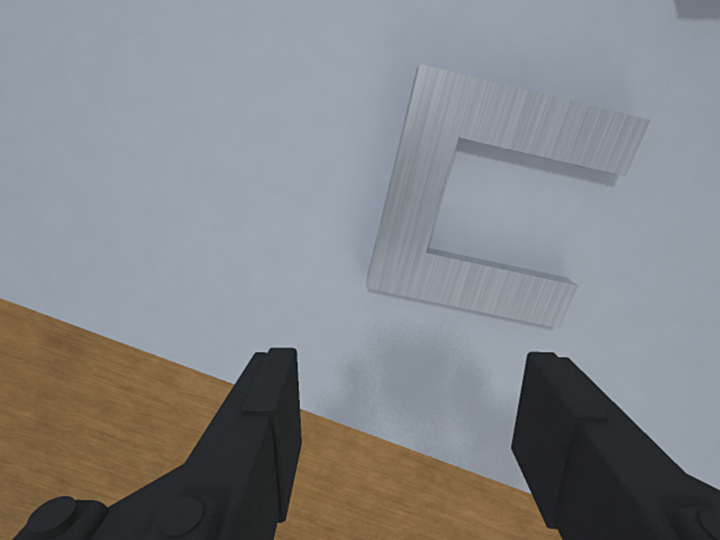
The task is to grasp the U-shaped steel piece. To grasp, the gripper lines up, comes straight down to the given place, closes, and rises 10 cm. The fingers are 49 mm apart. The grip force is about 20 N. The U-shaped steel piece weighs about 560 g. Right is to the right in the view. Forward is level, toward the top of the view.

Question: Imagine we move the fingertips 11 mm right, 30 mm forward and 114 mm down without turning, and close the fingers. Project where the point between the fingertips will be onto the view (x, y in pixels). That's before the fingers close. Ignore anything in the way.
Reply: [409, 192]

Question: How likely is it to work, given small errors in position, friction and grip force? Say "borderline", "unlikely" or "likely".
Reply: likely
